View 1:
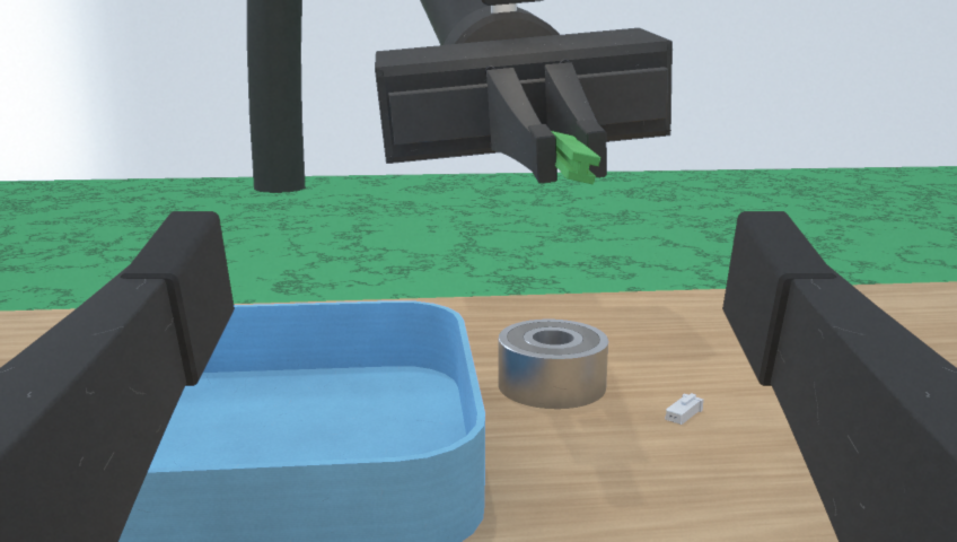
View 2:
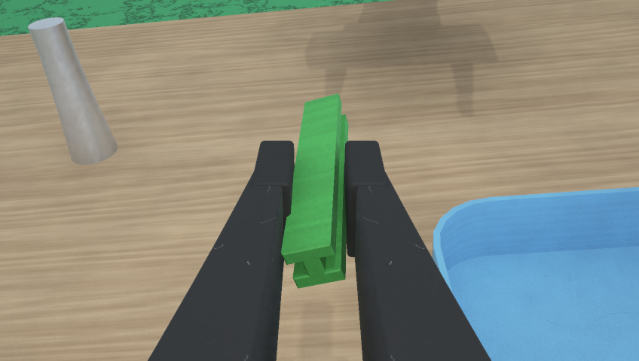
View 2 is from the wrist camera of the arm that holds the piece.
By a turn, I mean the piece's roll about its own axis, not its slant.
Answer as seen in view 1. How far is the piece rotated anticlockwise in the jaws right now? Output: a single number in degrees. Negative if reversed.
-17.9

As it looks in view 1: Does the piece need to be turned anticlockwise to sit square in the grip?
yes

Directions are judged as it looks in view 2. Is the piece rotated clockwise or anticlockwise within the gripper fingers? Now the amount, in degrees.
anticlockwise, 17.9°

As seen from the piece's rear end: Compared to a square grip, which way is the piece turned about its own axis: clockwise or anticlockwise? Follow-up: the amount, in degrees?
anticlockwise, 17.9°
